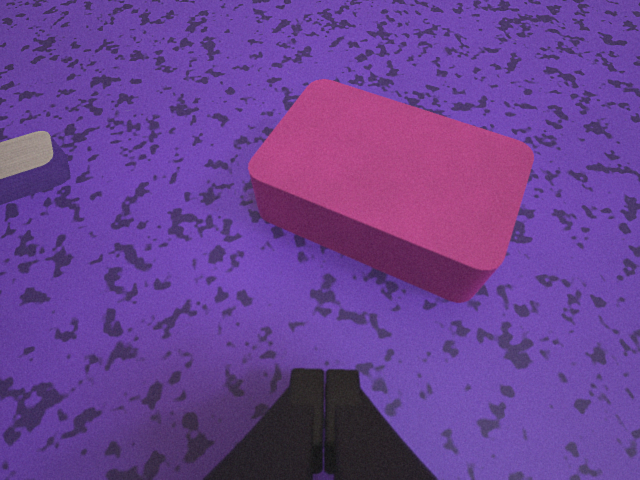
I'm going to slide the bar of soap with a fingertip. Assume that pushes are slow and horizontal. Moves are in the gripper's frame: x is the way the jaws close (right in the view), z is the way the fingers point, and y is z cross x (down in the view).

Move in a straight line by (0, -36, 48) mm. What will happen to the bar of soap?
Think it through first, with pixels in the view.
The push goes from (324, 382) to (327, 200).
In the view, it goes mostly up.
The center of mass is at (386, 182). Projected to the push's height, it's at (385, 186).
The push's line passes left of the center of mass.
Pushing up, left of the center of mass, turns it clockwise.
Answer: It slides, and turns clockwise by about 15° (seen from above).
